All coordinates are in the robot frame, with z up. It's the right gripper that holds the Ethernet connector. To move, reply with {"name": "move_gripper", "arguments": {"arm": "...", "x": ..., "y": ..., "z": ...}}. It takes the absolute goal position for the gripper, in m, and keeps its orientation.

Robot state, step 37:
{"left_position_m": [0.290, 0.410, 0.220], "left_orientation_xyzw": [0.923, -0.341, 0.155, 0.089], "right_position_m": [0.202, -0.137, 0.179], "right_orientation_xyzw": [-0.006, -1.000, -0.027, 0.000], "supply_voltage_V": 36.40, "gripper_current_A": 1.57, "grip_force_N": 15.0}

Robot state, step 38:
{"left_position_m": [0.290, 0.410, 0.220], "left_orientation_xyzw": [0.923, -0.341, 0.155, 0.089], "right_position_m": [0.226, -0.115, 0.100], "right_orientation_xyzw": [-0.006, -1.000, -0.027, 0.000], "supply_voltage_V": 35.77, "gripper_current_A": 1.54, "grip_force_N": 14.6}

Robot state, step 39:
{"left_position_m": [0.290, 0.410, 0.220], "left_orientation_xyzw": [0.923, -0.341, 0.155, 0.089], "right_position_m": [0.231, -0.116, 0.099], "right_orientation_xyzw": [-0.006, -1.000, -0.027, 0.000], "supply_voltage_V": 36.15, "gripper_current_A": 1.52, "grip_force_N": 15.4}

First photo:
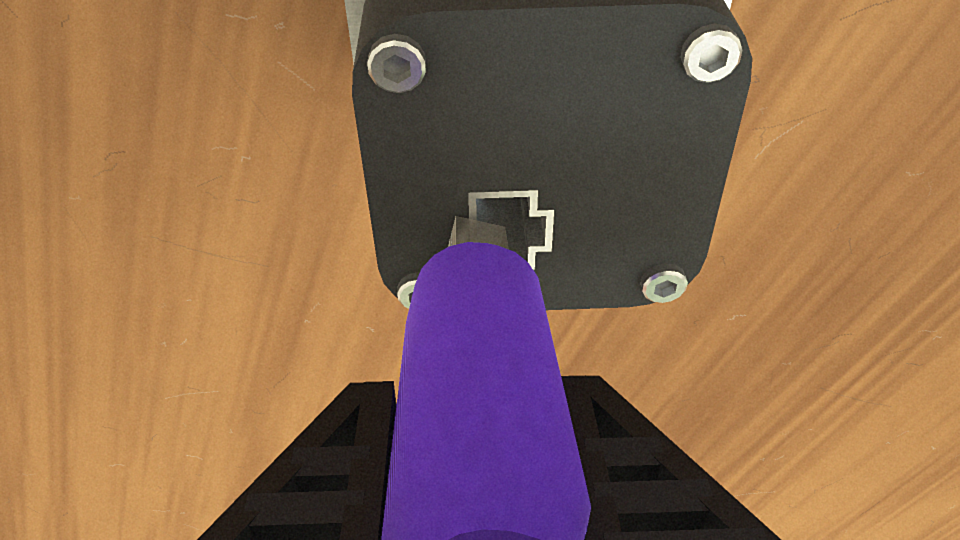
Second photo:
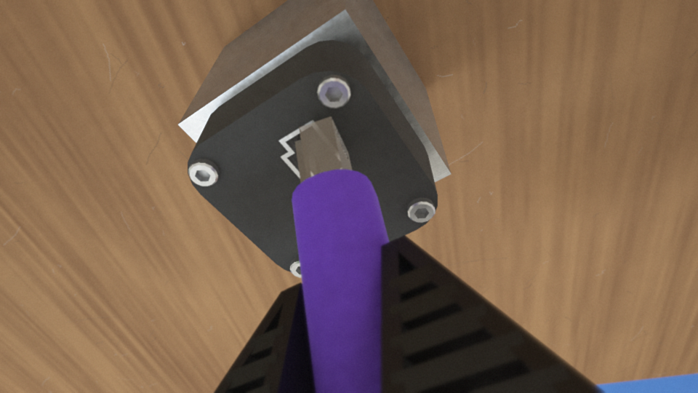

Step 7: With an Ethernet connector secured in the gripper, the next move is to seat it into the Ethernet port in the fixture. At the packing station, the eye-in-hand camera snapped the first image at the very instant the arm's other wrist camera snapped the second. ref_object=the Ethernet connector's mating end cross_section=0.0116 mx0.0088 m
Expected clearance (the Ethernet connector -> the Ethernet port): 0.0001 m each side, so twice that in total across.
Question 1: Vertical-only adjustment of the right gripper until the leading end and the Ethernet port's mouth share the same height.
{"name": "move_gripper", "arguments": {"arm": "right", "x": 0.231, "y": -0.116, "z": 0.097}}

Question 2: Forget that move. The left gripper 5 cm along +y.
{"name": "move_gripper", "arguments": {"arm": "left", "x": 0.290, "y": 0.460, "z": 0.220}}

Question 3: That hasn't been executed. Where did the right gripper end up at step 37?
[0.202, -0.137, 0.179]
